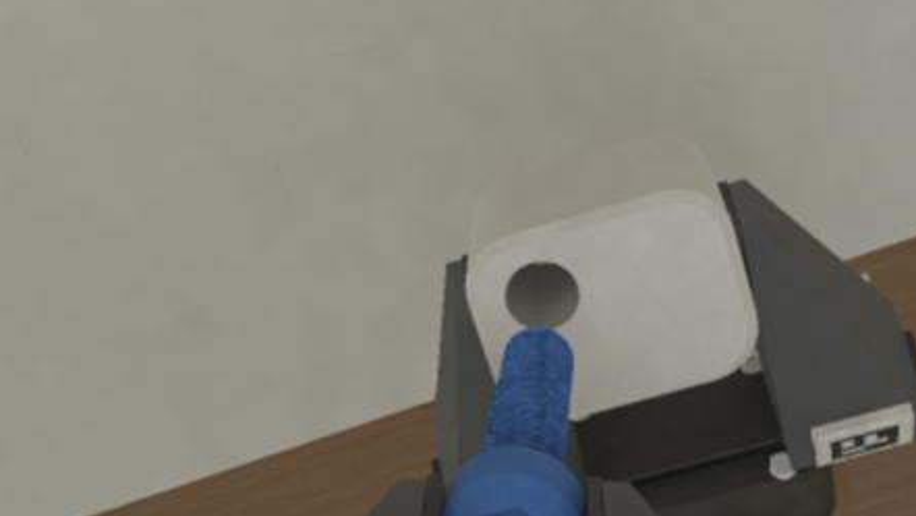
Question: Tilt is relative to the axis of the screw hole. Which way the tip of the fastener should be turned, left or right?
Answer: It should be turned to the left.
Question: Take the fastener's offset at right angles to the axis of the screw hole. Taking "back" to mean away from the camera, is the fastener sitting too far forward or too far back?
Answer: too far forward
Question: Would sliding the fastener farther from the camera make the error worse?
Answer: No
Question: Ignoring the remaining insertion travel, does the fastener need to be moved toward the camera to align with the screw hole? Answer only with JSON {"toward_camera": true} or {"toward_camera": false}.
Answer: {"toward_camera": false}
